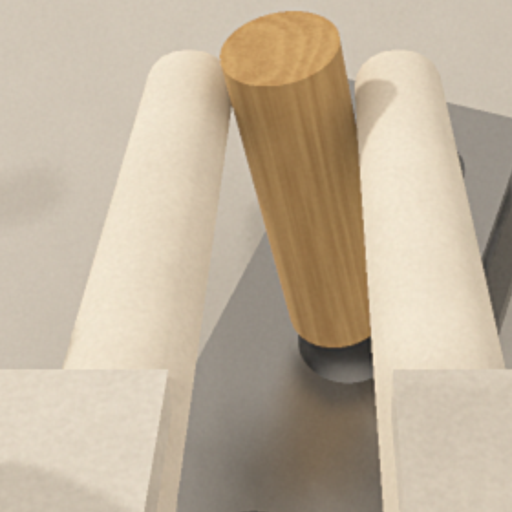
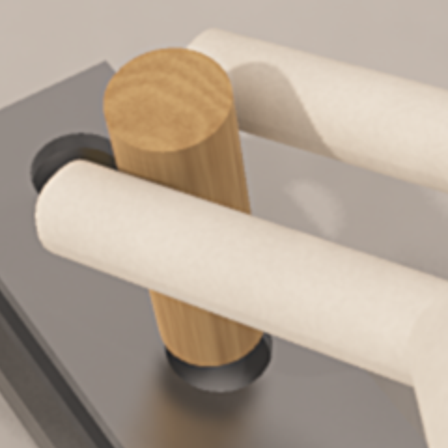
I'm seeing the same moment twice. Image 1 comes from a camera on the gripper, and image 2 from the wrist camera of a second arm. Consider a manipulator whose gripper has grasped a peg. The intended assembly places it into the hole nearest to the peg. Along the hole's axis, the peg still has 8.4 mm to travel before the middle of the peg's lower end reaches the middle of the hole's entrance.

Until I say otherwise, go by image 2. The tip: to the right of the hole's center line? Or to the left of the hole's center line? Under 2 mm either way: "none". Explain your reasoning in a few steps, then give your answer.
Tip at [212, 318], hole at [218, 345]
Gap along the axis ≈ 8.4 mm
Pushed straight in, it lands at [210, 349]
Its miss has a component of 8.0 px to the left
Scale that way ≈ 6.4 px/mm
Offset = 8.0 / 6.4 = 1.2 mm
=> none

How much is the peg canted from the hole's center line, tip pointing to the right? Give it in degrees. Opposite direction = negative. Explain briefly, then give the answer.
Tip at [212, 318]
50 mm back along its center line: [171, 118]
If it were straight, that would be at [224, 98]
The difference has a component of 51.6 px to the left
At about 7.75 px/mm, that's 51.6 / 7.75 = 6.7 mm
Its top leans asin(6.7 / 50) = 8° that way, so its tip points to the right
=> +8

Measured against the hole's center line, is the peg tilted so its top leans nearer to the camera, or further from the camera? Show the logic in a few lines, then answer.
If it were straight, the peg would be seen about 35° from end-on
It's seen about 32° from end-on
Its top leans 35 - 32 = 3° nearer to the camera, so its tip points further from the camera
=> nearer
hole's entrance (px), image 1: [347, 339]
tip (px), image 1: [339, 306]
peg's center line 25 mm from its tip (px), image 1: [314, 199]
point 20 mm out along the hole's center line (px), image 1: [346, 265]
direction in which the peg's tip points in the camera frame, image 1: [0.16, 0.77, 0.62]
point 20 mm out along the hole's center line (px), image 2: [223, 270]
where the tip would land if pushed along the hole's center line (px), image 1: [340, 335]

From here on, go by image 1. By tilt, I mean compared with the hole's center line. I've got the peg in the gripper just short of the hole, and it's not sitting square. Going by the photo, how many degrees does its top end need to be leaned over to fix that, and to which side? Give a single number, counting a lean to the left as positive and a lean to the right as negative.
-7°

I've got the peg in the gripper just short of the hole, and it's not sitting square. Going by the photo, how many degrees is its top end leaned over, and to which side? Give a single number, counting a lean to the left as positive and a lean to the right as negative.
7°
